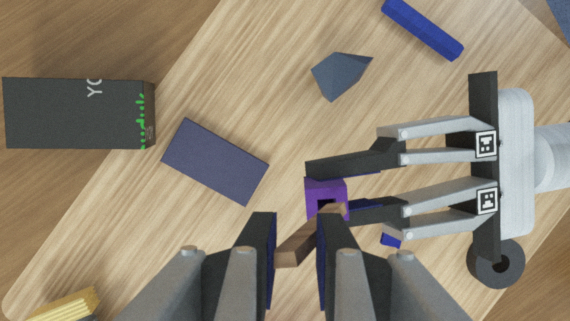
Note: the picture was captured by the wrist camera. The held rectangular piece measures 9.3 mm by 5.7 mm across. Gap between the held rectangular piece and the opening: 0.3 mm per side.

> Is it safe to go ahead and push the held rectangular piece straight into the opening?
No. Swing the held rectangular piece's tail end 20° to the right, pivoting on its tip. Roll it 7° clockwise, as seen from its tail end. Move the held rectangular piece 4.4 mm to the left. Then slide it straight in.
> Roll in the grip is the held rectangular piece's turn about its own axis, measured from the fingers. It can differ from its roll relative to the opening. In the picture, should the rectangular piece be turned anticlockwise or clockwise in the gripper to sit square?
clockwise
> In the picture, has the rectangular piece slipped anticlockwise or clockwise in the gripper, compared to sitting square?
anticlockwise
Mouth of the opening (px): [326, 204]
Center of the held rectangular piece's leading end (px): [336, 208]
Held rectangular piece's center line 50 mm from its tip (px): [304, 239]
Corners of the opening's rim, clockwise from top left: [317, 199], [336, 198], [336, 209], [317, 211]
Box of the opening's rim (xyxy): [317, 198, 336, 211]
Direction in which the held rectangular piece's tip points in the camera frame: [0.36, -0.15, 0.92]
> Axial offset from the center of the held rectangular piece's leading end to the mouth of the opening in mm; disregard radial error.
Can't tell exactly when looking along the axis: about 0 to 17 mm. A side view would help.
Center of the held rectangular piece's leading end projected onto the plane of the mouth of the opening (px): [335, 204]
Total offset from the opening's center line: 4.4 mm
